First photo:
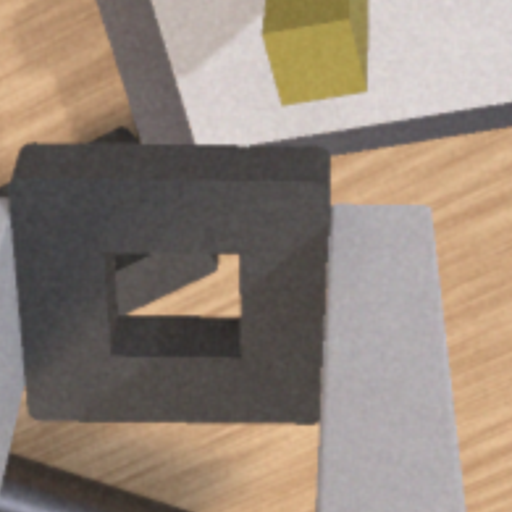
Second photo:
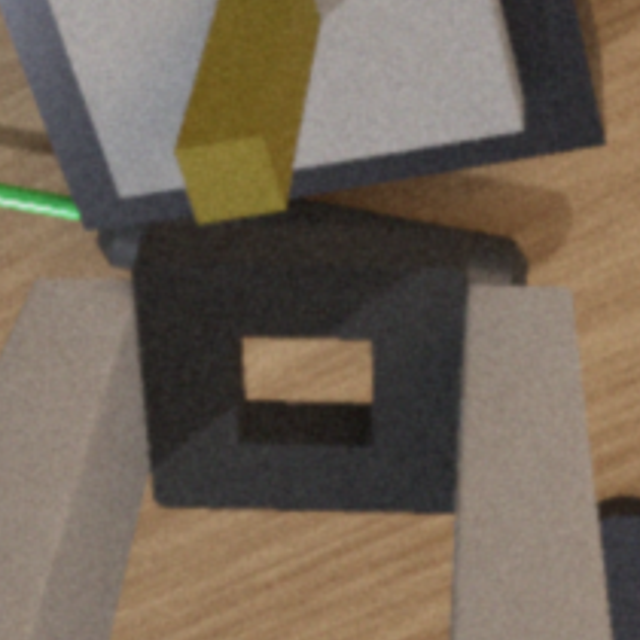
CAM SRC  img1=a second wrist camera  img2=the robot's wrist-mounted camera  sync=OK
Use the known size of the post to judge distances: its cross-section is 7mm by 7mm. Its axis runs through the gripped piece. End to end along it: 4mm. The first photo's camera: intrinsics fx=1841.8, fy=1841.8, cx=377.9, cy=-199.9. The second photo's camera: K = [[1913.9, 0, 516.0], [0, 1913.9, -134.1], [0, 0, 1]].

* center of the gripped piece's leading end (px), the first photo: (179, 265)
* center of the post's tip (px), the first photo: (314, 63)
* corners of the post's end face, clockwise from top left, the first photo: (261, 34), (348, 19), (367, 92), (281, 106)
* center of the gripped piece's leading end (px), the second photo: (310, 349)
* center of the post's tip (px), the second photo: (229, 180)
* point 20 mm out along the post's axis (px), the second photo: (187, 356)
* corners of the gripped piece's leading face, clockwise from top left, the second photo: (142, 220), (467, 226), (466, 470), (164, 463)
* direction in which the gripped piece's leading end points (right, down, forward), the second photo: [0.01, -0.46, 0.89]
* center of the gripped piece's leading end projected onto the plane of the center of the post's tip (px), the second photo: (339, 159)
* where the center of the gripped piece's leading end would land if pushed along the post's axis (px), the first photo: (207, 83)

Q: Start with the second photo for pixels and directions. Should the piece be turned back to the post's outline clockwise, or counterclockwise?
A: counterclockwise

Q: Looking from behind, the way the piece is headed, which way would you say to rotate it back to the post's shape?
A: Counterclockwise.

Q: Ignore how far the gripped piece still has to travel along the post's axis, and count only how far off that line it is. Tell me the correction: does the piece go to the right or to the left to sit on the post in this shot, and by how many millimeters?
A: To the left, 7.9 millimeters

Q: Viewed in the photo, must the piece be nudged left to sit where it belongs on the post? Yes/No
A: Yes

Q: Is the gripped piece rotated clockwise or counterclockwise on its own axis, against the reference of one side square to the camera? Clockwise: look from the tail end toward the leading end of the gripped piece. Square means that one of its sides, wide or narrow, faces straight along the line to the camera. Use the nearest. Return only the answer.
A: counterclockwise

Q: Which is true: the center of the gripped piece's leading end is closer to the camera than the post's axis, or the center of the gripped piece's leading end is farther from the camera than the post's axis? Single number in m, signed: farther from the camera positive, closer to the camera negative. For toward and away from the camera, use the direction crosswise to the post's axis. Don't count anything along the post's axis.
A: -0.0037
